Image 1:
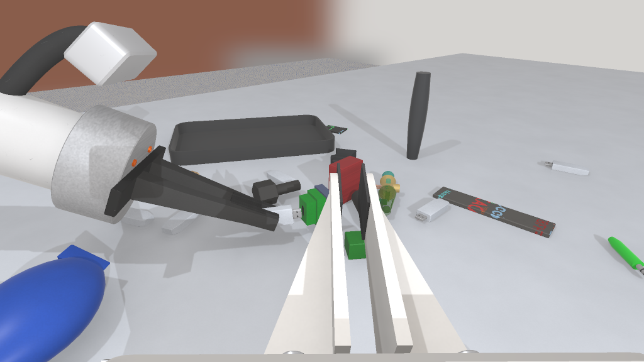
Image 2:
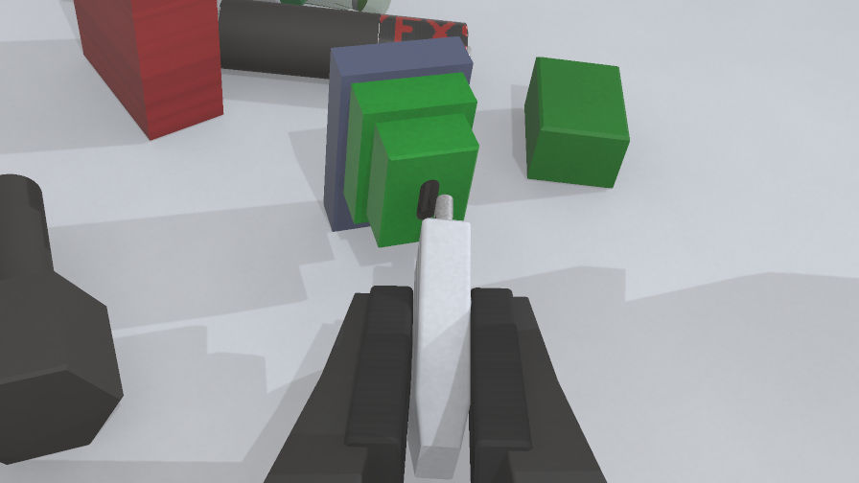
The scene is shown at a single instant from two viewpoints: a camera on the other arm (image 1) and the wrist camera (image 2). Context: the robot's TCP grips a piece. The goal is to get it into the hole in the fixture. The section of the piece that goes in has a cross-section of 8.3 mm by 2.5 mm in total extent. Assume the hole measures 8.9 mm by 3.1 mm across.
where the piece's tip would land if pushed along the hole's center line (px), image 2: (438, 200)
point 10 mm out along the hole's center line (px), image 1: (291, 213)
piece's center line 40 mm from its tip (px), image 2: (437, 448)

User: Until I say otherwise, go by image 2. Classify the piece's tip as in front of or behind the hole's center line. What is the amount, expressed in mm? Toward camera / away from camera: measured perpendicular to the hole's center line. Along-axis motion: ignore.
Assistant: behind, 1.2 mm

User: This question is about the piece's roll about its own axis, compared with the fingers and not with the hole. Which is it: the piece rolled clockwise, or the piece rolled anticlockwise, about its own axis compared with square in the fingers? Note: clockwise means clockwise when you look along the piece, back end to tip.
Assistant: clockwise
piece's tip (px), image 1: (301, 212)
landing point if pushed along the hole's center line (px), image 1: (303, 212)

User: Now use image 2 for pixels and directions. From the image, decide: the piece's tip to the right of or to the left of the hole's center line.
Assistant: right

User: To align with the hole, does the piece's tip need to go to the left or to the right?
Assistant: left
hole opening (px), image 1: (302, 210)

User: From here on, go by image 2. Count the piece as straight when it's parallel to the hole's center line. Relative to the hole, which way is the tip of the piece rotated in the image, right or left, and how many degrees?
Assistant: Right, 18.6 degrees

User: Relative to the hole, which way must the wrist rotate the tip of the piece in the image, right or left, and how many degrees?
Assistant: Left, 18.6 degrees
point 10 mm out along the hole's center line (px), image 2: (447, 247)
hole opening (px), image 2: (427, 200)
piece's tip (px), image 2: (442, 210)
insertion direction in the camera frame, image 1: [0.89, -0.19, 0.42]
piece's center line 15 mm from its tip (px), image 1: (282, 215)
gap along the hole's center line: 2.1 mm
